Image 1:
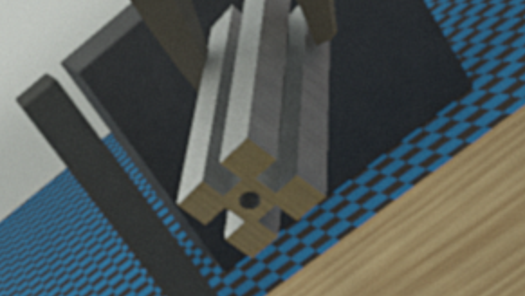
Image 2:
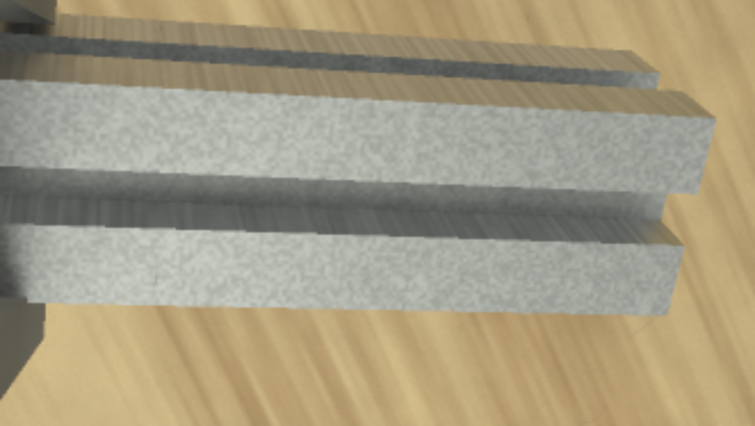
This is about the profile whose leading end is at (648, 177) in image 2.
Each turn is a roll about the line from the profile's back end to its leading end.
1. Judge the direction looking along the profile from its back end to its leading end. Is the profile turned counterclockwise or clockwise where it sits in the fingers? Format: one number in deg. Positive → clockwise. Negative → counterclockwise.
22
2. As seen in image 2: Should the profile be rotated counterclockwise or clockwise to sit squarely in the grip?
counterclockwise
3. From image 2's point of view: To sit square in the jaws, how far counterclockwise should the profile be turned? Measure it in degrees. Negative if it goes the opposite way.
22
